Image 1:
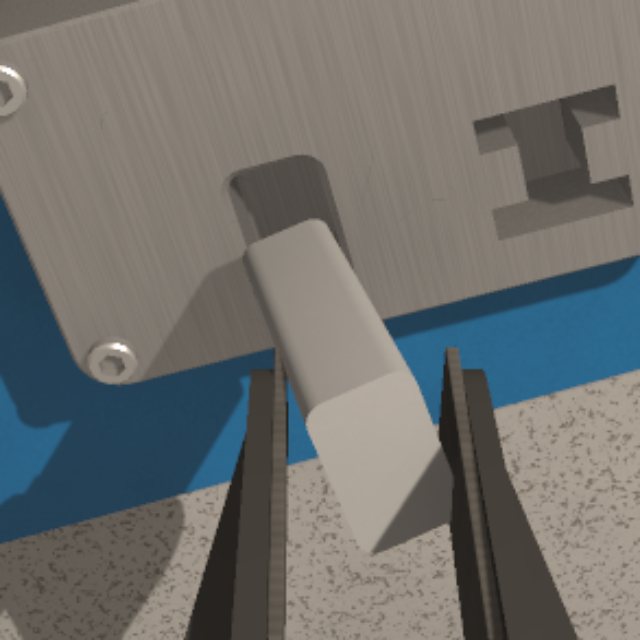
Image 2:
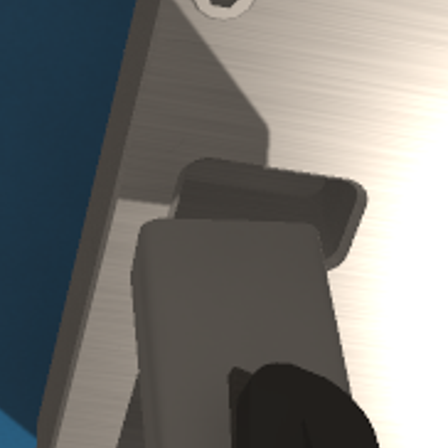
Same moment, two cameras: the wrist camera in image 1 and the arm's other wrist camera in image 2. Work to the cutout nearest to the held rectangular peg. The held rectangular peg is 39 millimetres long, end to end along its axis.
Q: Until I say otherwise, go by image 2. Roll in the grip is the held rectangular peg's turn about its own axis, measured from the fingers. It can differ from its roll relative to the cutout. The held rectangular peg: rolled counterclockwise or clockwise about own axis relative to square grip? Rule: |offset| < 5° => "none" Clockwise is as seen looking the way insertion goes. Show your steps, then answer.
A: Across its leading end, its midline runs from [134, 253] to [310, 258]
Square in the fingers, that would run from [144, 232] to [298, 277]
So it's rolled about 20° counterclockwise
Answer: Counterclockwise
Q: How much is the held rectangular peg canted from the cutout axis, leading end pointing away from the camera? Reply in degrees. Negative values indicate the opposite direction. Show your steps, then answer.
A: Leading end at [223, 255]
10 mm back along its center line: [234, 329]
If it were straight, that would be at [231, 318]
The difference has a component of 12.9 px farther from the camera
At about 7.08 px/mm, that's 12.9 / 7.08 = 1.8 mm
Its back end leans asin(1.8 / 10) = 10° that way, so its leading end points closer to the camera
Answer: -10
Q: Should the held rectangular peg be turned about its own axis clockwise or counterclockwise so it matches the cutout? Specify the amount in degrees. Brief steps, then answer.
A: Across its leading end, its midline runs from [134, 253] to [310, 258]
Matched to the cutout, that would run from [135, 248] to [308, 262]
So it's rolled about 5° counterclockwise
Answer: Clockwise, 5°
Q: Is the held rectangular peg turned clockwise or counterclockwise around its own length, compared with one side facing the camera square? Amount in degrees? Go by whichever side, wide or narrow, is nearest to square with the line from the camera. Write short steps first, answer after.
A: Across its leading end, its midline runs from [134, 253] to [310, 258]
Square to the camera, that would run from [134, 268] to [312, 242]
So it's rolled about 15° clockwise
Answer: Clockwise, 15°
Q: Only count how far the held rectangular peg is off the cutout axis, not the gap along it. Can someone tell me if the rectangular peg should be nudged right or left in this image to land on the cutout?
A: It should be nudged right.
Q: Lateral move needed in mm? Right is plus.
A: 5.1 mm
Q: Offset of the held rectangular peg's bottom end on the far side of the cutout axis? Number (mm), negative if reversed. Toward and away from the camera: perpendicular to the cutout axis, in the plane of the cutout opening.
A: -1.4
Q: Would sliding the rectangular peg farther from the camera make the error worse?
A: No
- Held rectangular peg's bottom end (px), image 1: [306, 295]
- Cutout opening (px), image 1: [288, 233]
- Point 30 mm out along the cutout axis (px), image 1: [303, 372]
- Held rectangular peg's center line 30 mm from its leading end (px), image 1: [364, 419]
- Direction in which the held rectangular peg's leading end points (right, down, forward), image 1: [-0.20, -0.36, 0.91]
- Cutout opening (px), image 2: [264, 217]
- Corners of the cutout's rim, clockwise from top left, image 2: [191, 162], [364, 188], [333, 268], [167, 245]
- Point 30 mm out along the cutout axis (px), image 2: [296, 411]
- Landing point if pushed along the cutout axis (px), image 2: [218, 214]
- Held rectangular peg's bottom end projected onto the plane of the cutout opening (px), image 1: [303, 265]
